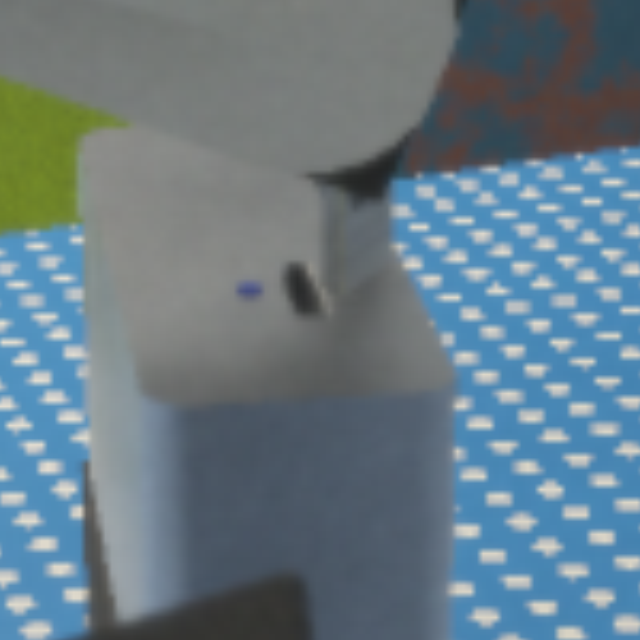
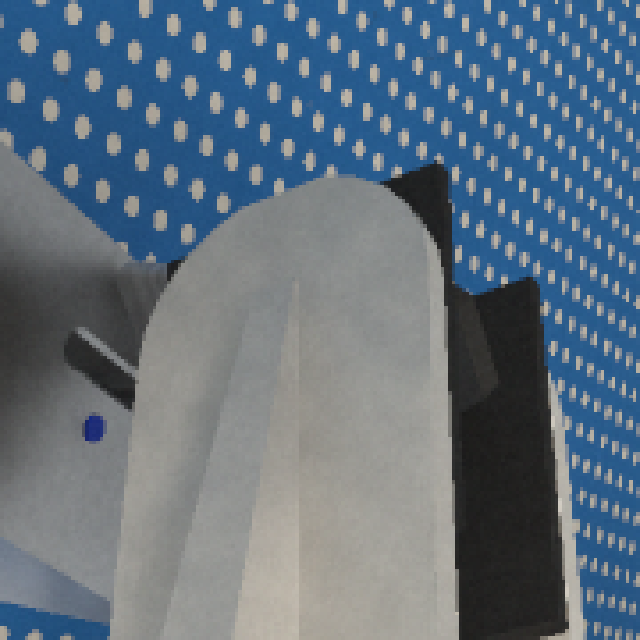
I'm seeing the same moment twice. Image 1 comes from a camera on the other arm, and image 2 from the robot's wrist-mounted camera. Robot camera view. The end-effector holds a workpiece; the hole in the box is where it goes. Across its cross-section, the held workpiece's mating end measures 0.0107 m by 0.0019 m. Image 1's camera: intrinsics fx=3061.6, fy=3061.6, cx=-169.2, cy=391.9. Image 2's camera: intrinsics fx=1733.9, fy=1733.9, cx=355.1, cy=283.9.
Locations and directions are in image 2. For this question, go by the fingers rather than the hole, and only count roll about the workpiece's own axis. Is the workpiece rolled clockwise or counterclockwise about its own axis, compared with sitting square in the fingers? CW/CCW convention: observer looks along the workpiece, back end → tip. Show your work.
Across its tip, its midline runs from (120, 267) to (167, 383)
Square in the fingers, that would run from (103, 289) to (182, 361)
So it's rolled about 27° clockwise
Final answer: Clockwise
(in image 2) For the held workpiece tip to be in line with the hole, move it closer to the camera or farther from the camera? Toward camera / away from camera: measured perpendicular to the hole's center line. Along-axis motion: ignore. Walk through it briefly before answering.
Image 2: tip at (144, 326), hole at (112, 374)
Image 1: tip at (359, 275), hole at (304, 289)
Let g be the gap along the axis, d the offset away from image 2's camera, and s the offset downward in image 2
s ≈ -3.8 mm
In image 2 it looks 1.8 mm out along the axis: 0.77 g + 0.63 d + 0.01 s = 1.8
In image 1 it looks 1.0 mm out along the axis: 0.93 g - 0.32 d - 0.19 s = 1.0
Solving: g = 0.9 mm, d = 1.8 mm
Final answer: Closer
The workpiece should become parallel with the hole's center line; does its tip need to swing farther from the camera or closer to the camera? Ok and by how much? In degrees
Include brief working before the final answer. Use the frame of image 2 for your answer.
Tip at (144, 326)
20 mm back along its center line: (362, 340)
If it were straight, that would be at (376, 349)
The difference has a component of 14.2 px closer to the camera
At about 7.69 px/mm, that's 14.2 / 7.69 = 1.8 mm
Its back end leans asin(1.8 / 20) = 5° that way, so its tip points farther from the camera
Final answer: 5 degrees closer
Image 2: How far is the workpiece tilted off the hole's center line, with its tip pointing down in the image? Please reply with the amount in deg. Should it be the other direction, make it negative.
1
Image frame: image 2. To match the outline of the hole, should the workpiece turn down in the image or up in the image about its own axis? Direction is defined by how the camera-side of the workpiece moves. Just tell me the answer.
Down
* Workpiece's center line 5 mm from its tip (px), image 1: (358, 212)
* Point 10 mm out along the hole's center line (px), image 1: (304, 166)
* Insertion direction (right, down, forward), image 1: [0.06, 0.92, 0.40]
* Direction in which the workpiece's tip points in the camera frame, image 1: [0.08, 0.95, 0.31]
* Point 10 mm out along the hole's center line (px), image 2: (223, 387)
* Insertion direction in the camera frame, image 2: [-0.85, -0.06, 0.52]
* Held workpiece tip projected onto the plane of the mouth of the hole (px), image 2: (134, 325)
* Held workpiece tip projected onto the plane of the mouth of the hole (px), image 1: (359, 287)
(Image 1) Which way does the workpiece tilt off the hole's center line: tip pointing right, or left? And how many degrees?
2 degrees right
